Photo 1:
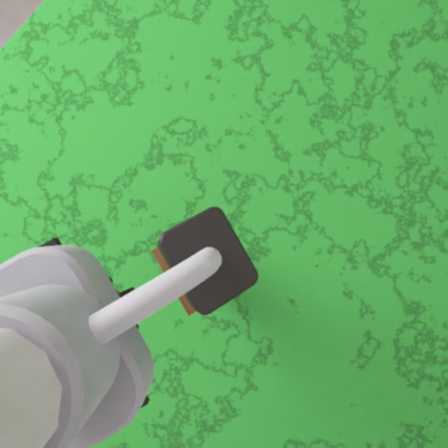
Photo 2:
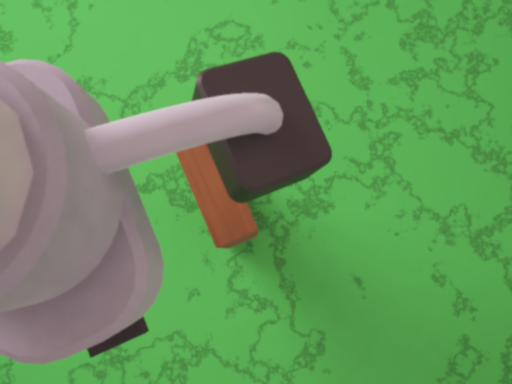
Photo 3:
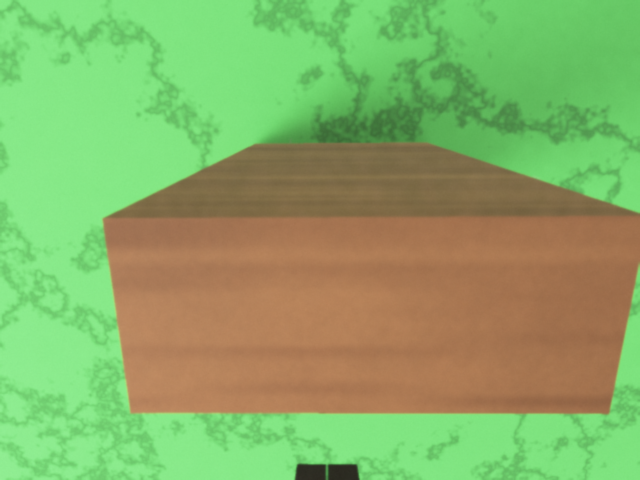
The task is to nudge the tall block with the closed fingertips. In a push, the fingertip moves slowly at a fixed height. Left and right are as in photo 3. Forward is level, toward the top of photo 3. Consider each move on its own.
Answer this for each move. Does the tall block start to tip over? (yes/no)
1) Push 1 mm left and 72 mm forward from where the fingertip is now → yes
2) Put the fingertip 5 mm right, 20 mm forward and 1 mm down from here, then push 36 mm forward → yes
